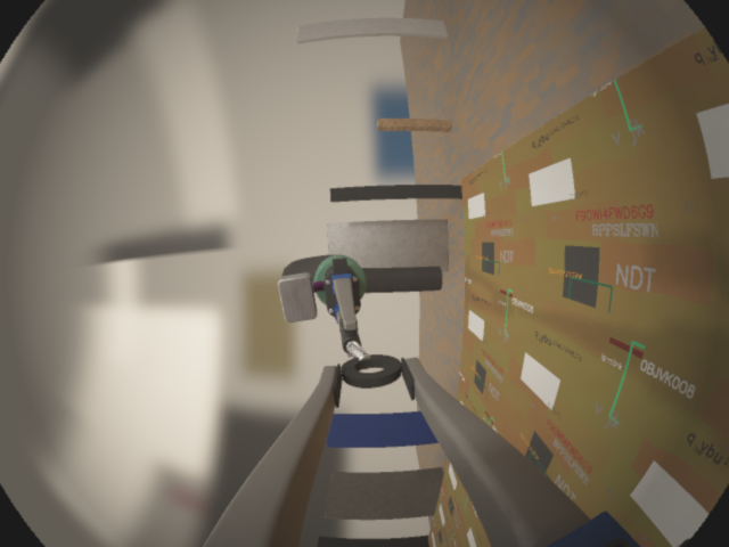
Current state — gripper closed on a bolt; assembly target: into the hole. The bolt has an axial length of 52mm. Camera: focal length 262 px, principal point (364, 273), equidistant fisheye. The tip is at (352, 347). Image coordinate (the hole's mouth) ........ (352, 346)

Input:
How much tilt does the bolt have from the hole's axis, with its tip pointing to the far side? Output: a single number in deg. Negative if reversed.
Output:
6

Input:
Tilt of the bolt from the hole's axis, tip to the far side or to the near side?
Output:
far side

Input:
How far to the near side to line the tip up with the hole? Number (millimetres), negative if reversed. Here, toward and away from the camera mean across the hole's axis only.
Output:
-5

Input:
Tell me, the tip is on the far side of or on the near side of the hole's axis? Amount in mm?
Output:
5 mm to the near side

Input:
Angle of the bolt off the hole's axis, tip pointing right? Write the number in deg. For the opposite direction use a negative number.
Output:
-10

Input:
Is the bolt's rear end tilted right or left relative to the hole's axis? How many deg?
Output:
10 degrees right
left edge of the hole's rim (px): (345, 347)
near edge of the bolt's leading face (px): (351, 341)
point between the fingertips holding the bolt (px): (371, 370)
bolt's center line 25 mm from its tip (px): (364, 361)
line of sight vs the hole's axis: 26 degrees
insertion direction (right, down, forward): [-0.13, -0.17, 0.98]
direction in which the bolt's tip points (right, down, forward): [-0.28, -0.03, 0.96]
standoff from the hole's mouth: 11 mm
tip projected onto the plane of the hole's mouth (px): (351, 339)
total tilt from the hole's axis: 11 degrees
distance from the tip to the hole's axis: 5 mm
